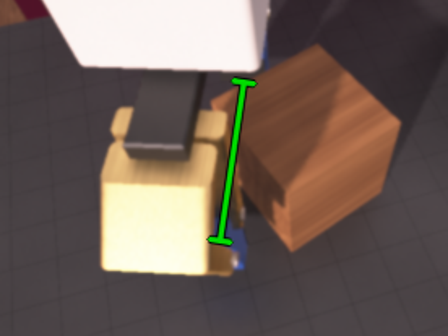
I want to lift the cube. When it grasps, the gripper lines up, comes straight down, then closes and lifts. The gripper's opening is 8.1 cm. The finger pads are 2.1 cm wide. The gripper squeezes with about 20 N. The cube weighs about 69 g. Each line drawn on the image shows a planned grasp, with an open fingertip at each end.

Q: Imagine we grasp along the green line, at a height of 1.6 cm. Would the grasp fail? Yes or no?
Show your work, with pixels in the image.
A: Open fingertips: [220, 240] and [243, 82]
Way in: clear.
The fingers overlap it by 3.3 cm from their tips.
They meet a corner or a slope.
That's too steep for friction to hold.
Answer: Yes
